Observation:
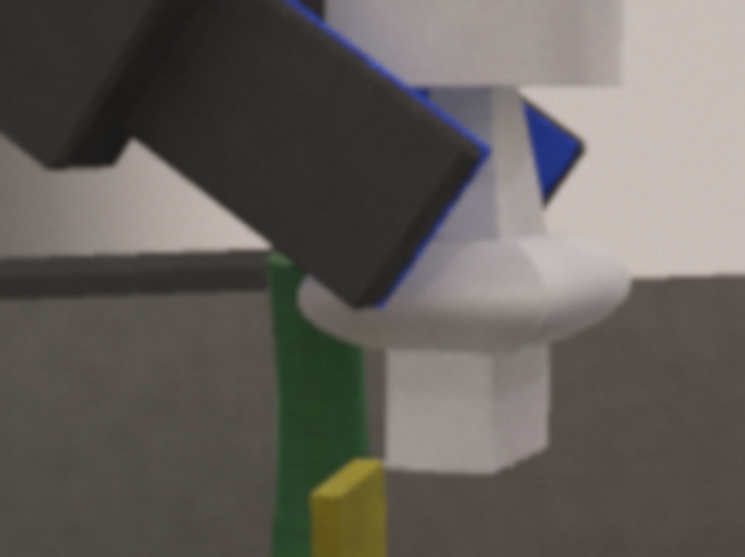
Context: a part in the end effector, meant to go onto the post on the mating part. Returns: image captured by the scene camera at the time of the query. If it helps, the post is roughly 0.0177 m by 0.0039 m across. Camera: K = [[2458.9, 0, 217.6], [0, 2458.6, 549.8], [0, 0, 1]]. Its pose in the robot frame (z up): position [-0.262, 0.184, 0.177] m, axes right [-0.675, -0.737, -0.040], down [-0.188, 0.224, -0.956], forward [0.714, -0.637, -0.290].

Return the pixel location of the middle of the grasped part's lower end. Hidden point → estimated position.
x=468, y=458

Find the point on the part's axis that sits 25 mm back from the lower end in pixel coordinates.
x=472, y=258

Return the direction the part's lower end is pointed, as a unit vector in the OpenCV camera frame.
[0.00, 0.98, 0.17]

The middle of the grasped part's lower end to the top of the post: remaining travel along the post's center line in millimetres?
3 mm

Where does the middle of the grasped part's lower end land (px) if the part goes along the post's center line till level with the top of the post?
x=468, y=484

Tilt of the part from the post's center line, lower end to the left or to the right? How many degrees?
left, 2 degrees

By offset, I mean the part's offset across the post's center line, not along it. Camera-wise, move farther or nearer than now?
Farther

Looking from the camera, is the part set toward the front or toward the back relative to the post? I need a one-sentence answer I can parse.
It is set toward the front.

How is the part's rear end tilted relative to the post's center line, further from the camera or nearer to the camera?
further

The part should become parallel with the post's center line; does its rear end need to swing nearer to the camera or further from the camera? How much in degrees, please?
nearer, 7 degrees

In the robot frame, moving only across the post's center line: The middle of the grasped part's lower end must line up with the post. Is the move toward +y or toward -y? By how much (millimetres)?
+y, 7 mm

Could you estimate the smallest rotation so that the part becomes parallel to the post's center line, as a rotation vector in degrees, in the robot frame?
[-6, -3, 0]

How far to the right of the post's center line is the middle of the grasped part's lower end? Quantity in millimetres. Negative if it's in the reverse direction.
15

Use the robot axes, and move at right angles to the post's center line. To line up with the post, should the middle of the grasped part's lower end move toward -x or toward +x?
+x

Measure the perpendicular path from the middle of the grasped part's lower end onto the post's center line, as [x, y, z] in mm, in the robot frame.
[14.3, 7.0, 0.0]
